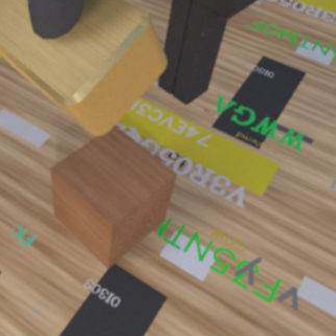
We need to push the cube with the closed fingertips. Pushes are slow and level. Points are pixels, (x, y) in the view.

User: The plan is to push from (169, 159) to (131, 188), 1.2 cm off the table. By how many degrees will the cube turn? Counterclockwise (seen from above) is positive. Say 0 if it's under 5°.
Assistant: 0
